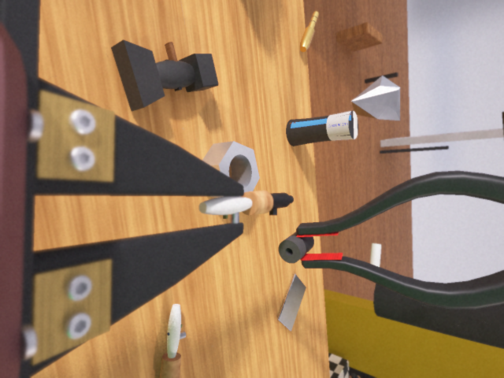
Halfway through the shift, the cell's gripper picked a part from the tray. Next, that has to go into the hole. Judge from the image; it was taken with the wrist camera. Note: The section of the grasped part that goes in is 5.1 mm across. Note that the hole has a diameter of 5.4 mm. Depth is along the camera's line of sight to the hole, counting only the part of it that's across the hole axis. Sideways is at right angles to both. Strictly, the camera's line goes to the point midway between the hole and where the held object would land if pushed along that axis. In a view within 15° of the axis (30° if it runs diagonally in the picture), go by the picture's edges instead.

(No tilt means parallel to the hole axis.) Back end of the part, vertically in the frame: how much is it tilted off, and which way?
9°, up
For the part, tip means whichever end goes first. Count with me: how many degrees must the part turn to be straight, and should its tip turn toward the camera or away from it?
6 degrees, toward the camera.
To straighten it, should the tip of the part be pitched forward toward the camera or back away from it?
The tip should be pitched forward toward the camera.
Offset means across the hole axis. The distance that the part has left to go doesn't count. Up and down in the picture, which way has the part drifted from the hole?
Up
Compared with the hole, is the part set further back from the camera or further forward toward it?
Further forward
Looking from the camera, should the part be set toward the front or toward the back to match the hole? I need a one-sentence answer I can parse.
It should be set toward the back.
